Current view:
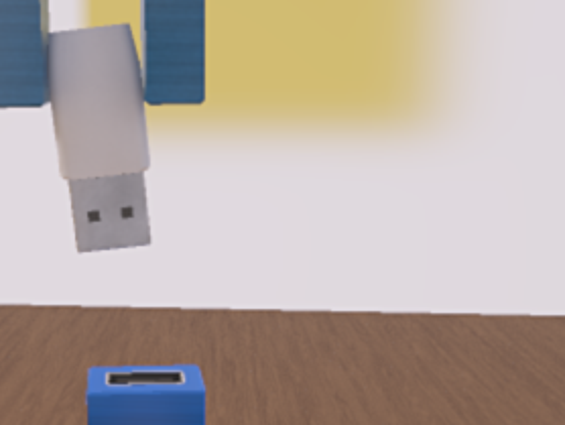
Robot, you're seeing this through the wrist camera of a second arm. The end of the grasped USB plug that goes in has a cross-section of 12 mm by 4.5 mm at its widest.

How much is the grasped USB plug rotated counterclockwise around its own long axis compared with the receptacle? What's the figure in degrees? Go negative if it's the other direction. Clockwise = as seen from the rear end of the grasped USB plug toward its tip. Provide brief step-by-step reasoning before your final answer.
Across its tip, its midline runs from (77, 250) to (151, 242)
Matched to the receptacle, that would run from (77, 250) to (151, 242)
So it's rolled about 0°
So: 0
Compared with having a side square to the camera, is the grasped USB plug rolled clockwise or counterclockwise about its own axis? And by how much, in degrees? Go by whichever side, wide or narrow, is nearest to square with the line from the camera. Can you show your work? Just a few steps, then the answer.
Across its tip, its midline runs from (77, 250) to (151, 242)
Square to the camera, that would run from (77, 250) to (151, 241)
So it's rolled about 1° clockwise
So: Clockwise, 1°
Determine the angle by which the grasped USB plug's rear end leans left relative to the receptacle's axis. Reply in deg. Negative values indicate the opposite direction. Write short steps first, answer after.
Tip at (114, 246)
30 mm back along its center line: (92, 57)
If it were straight, that would be at (110, 55)
The difference has a component of 18.6 px left
At about 6.49 px/mm, that's 18.6 / 6.49 = 2.9 mm
Its rear end leans asin(2.9 / 30) = 6° that way, so its tip points right
So: +6
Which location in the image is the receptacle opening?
(144, 378)
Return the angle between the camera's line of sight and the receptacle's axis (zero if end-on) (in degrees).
68°
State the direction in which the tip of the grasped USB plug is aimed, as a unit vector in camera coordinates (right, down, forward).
[0.11, 0.97, 0.22]
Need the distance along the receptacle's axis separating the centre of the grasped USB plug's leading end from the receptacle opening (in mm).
24.0 mm
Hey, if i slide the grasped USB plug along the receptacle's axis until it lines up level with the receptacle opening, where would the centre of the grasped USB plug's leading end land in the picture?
(117, 385)
